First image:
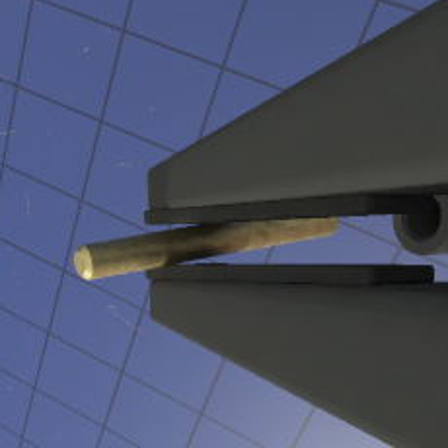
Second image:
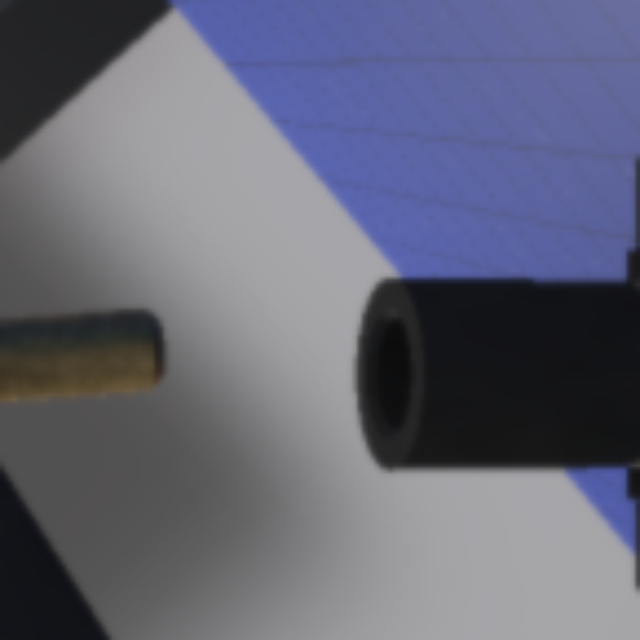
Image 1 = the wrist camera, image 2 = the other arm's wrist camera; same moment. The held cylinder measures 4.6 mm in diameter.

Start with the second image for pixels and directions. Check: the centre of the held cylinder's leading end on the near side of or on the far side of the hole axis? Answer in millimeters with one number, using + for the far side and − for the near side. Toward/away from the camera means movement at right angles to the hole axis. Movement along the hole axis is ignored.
1
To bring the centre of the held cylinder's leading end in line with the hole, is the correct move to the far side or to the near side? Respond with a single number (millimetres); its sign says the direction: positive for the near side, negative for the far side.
1
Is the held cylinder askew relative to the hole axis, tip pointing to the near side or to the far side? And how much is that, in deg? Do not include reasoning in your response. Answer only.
near side, 7 degrees
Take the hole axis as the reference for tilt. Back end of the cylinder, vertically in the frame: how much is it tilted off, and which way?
4°, down
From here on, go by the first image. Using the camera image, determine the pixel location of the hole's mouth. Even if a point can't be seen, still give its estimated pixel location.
(420, 215)
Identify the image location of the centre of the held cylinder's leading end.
(331, 217)
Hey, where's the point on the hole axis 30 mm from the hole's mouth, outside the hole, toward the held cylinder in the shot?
(230, 218)
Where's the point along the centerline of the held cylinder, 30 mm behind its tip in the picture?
(136, 253)
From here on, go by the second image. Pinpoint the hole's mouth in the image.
(388, 374)
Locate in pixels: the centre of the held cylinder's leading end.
(161, 348)
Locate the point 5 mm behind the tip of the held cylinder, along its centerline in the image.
(73, 354)
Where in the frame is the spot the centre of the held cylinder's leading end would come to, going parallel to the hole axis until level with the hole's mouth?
(382, 348)
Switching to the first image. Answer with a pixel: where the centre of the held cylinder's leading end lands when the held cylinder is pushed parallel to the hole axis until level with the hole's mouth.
(411, 216)
